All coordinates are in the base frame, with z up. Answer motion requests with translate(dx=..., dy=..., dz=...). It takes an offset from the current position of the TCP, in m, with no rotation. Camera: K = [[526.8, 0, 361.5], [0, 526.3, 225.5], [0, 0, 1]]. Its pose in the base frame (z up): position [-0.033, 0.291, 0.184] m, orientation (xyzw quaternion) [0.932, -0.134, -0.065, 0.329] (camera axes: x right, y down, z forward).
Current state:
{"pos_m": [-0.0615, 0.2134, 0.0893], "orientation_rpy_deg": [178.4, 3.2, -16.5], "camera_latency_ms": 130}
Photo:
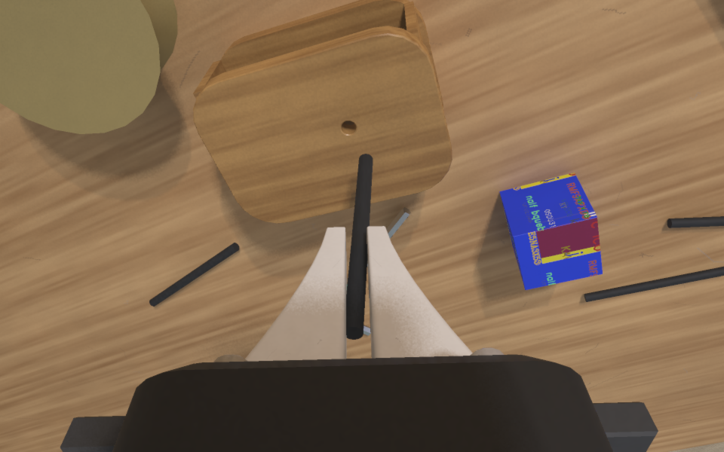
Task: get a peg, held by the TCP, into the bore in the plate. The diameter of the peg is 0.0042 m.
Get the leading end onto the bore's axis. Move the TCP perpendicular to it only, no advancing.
translate(dx=-0.0047, dy=0.0045, dz=0.0000)

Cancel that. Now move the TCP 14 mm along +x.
translate(dx=0.0140, dy=0.0000, dz=0.0000)
